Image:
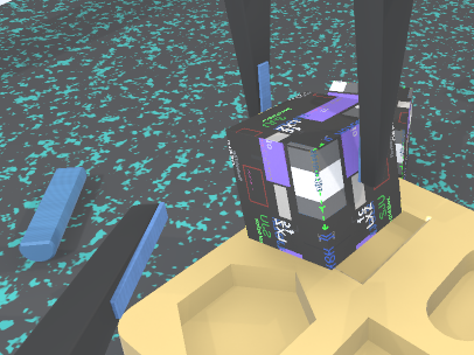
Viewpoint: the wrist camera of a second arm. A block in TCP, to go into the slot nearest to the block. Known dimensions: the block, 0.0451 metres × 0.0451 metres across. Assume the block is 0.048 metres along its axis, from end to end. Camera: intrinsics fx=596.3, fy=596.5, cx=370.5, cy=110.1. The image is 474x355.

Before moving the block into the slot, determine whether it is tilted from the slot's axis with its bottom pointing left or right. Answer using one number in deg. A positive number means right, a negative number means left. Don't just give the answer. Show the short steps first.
Bottom at [325, 224]
30 mm back along its center line: [315, 159]
If it were straight, that would be at [325, 164]
The difference has a component of 9.6 px left
At about 2.58 px/mm, that's 9.6 / 2.58 = 3.7 mm
Its top leans asin(3.7 / 30) = 7° that way, so its bottom points right
=> 7
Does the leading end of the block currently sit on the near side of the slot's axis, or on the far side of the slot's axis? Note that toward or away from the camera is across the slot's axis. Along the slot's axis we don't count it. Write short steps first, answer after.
Bottom at [325, 224], slot at [352, 223]
Gap along the axis ≈ 8.3 mm
Pushed straight in, it lands at [326, 240]
Its miss has a component of 16.8 px to the near side
Scale that way ≈ 1.58 px/mm
Offset = 16.8 / 1.58 = 10.6 mm
=> near side
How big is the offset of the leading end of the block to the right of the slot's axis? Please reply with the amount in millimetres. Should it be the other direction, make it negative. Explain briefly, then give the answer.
Bottom at [325, 224], slot at [352, 223]
Gap along the axis ≈ 8.3 mm
Pushed straight in, it lands at [326, 240]
Its miss has a component of 25.9 px left
Scale that way ≈ 2.36 px/mm
Offset = 25.9 / 2.36 = 11.0 mm
=> -11.0
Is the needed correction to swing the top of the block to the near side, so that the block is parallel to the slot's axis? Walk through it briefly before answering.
If it were straight, the block would be seen about 50° from end-on
It's seen about 59° from end-on
Its top leans 59 - 50 = 9° to the far side, so its bottom points to the near side
=> yes
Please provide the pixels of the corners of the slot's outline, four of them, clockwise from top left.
[275, 229], [344, 178], [426, 217], [362, 279]
